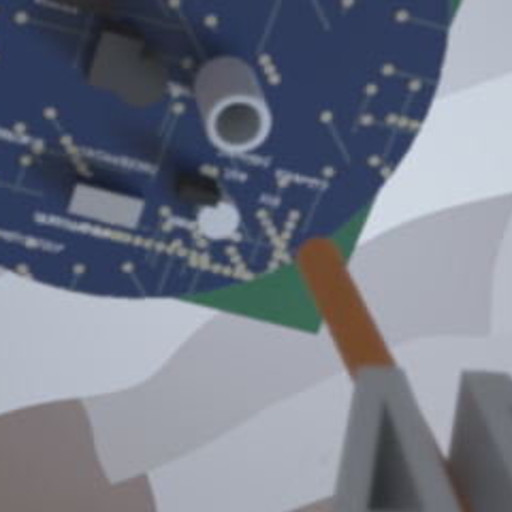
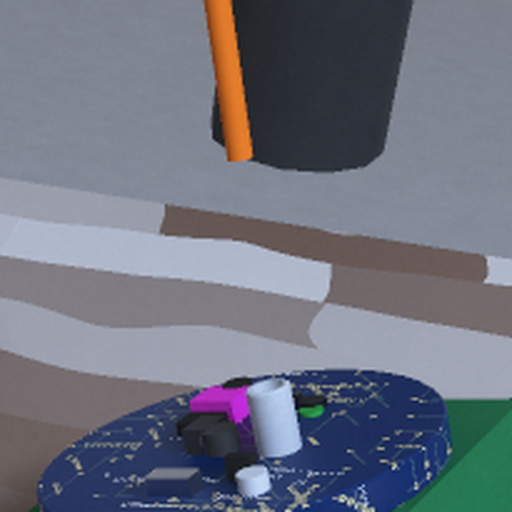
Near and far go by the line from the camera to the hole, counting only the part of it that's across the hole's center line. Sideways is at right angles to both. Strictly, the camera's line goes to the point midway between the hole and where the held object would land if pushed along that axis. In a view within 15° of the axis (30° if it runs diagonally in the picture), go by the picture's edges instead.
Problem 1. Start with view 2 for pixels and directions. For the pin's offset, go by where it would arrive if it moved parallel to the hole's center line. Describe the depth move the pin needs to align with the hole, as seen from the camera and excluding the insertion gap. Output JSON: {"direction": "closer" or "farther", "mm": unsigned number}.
{"direction": "closer", "mm": 3}

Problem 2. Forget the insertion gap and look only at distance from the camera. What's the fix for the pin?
Move it toward the camera.

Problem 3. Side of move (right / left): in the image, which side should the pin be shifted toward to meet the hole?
Left

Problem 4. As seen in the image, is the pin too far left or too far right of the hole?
Too far right

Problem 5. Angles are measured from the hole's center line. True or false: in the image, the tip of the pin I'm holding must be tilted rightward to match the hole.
True

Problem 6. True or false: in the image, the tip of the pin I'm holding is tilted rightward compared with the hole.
False
